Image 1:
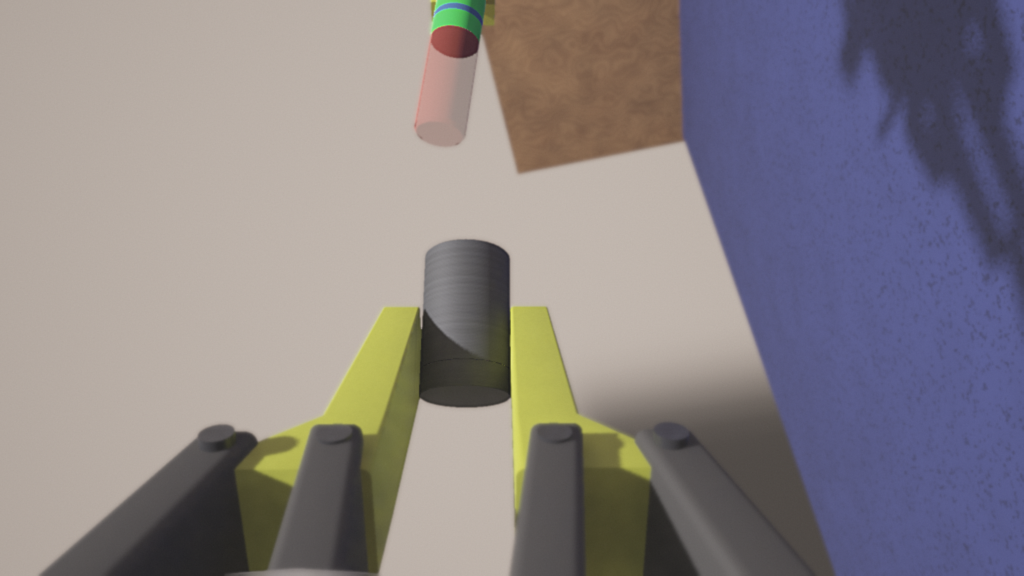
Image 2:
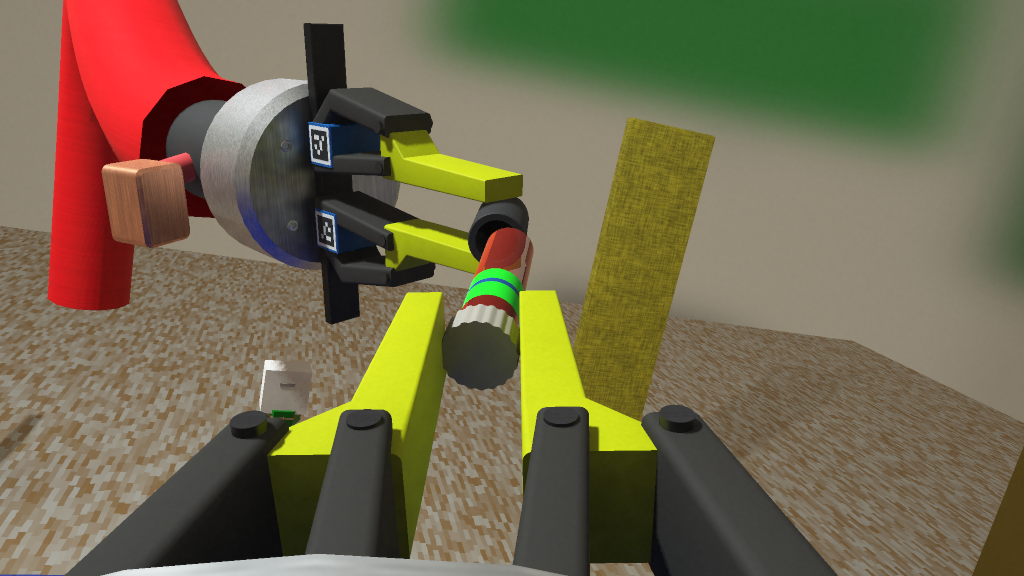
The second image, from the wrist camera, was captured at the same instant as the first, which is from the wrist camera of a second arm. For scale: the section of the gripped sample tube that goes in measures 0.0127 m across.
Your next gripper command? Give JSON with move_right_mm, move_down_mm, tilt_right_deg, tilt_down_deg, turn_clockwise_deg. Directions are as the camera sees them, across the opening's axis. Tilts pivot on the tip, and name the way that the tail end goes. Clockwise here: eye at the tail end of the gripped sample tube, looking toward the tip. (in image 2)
{"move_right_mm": -6.4, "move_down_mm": 7.6, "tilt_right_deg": 3, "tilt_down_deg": -7, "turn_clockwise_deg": 0}
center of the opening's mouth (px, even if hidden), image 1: [467, 257]
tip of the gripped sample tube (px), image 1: [439, 134]
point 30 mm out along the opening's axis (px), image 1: [469, 139]
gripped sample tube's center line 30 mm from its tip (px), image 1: [456, 33]
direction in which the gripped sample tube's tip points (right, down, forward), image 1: [-0.11, 0.94, -0.33]
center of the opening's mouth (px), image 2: [496, 241]
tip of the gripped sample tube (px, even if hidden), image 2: [510, 248]
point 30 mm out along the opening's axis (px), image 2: [488, 269]
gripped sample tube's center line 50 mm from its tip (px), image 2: [482, 342]
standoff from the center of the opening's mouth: 35.7 mm
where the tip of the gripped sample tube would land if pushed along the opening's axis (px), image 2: [516, 217]
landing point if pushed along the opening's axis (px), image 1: [434, 269]
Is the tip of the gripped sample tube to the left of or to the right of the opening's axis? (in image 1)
left
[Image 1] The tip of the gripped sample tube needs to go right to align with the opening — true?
yes
